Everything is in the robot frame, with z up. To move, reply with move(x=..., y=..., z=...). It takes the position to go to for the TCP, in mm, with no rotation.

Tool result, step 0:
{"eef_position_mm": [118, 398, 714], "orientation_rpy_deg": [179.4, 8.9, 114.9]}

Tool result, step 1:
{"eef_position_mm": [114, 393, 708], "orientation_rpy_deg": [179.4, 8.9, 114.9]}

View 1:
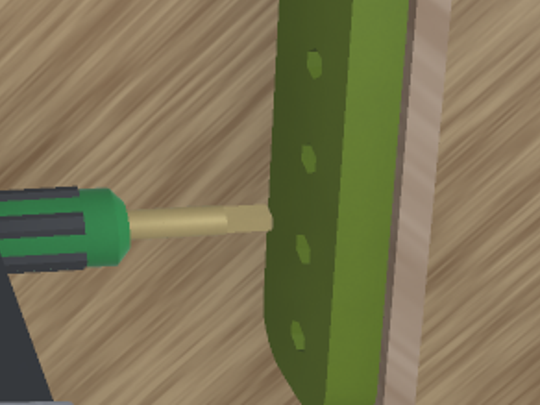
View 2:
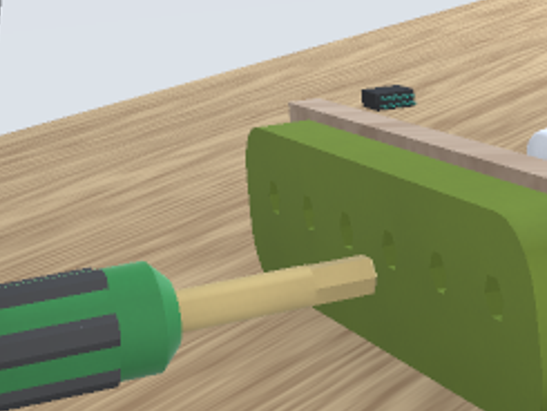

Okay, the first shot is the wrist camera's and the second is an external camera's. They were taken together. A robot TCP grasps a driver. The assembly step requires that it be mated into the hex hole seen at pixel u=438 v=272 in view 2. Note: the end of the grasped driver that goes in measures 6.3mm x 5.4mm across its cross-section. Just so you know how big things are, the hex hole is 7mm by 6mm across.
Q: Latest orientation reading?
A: [179.4, 8.9, 114.9]

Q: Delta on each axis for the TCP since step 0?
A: [-4, -5, -6]
